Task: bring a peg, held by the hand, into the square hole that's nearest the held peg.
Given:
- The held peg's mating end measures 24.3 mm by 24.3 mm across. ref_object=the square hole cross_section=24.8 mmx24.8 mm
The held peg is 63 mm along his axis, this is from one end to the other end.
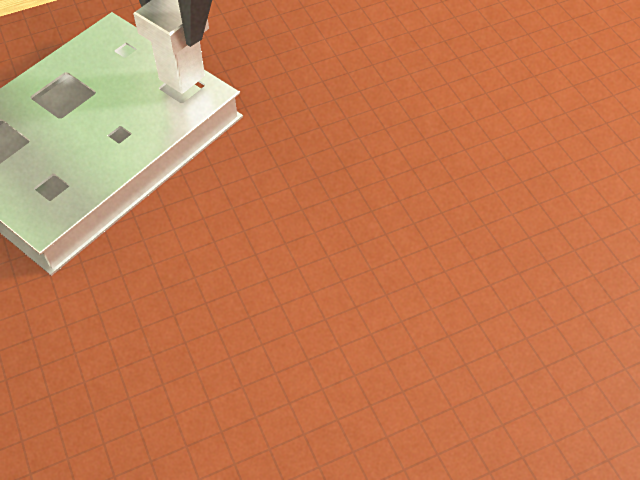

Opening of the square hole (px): [182, 86]
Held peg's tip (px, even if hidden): [182, 78]
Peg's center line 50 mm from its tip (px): [172, 24]
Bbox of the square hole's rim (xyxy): [157, 69, 206, 104]
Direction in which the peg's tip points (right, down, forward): [0.00, 0.57, 0.82]
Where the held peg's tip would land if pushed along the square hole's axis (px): [183, 84]
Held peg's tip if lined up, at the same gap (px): [180, 80]
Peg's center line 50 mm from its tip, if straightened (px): [171, 23]

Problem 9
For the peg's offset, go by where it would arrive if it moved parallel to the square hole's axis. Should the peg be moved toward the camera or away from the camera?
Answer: toward the camera

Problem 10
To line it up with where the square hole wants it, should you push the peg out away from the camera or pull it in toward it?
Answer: Pull in
